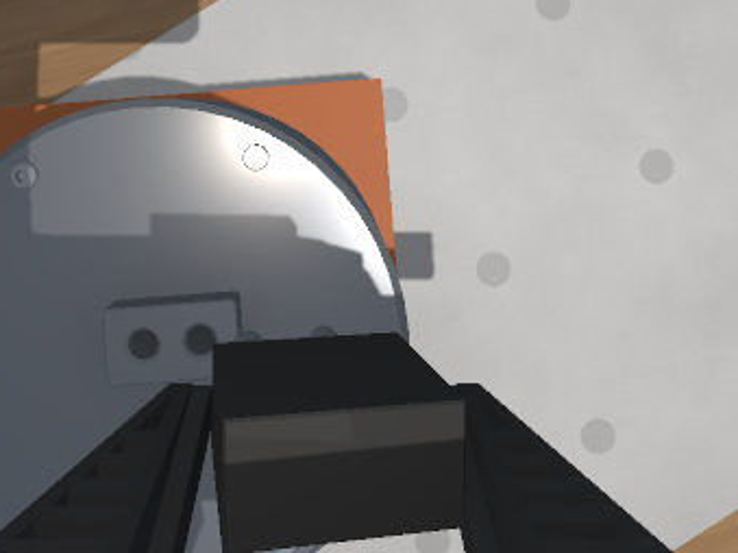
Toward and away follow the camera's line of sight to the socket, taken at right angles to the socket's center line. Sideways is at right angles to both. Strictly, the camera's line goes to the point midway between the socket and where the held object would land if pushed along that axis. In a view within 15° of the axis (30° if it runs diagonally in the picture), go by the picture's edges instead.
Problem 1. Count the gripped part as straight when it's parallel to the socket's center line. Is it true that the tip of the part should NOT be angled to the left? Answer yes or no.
yes
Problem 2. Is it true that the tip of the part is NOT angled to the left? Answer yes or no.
no
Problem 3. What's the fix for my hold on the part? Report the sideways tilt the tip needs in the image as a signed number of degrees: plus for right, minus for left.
10°
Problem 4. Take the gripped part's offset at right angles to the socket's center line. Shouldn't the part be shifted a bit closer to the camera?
No
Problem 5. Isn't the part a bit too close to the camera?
Yes
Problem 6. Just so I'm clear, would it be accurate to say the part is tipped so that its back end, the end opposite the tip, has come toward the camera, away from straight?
Yes
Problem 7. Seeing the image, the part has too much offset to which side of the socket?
The right
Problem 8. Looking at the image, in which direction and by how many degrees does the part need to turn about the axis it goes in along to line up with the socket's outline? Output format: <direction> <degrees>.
counterclockwise 4
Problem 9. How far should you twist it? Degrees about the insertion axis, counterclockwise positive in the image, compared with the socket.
+4
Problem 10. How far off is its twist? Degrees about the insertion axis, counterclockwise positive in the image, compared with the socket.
-4
